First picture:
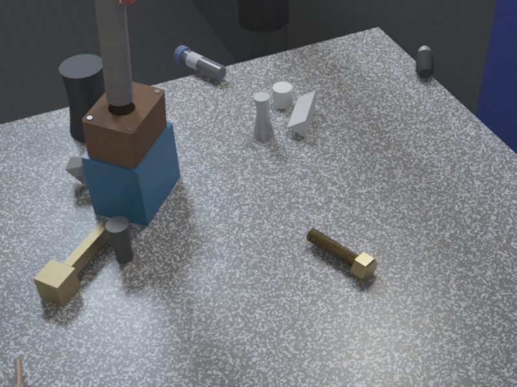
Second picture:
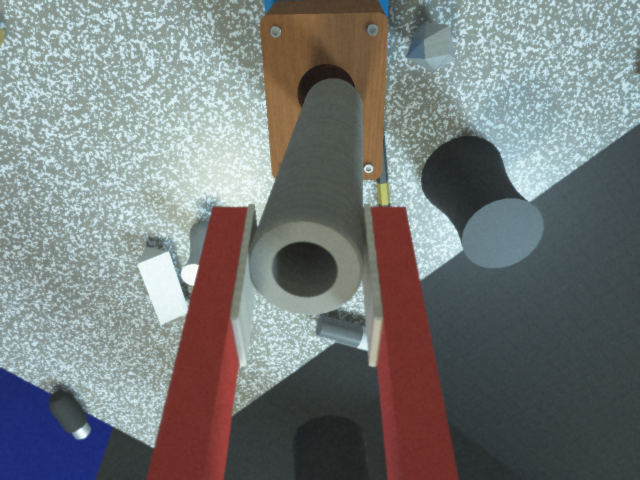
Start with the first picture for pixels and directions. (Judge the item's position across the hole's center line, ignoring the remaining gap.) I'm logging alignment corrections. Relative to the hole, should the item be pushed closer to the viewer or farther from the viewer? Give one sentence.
It should be pushed closer to the viewer.
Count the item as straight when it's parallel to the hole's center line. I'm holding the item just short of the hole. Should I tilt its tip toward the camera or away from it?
Toward the camera.
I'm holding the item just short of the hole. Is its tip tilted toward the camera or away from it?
Away from the camera.
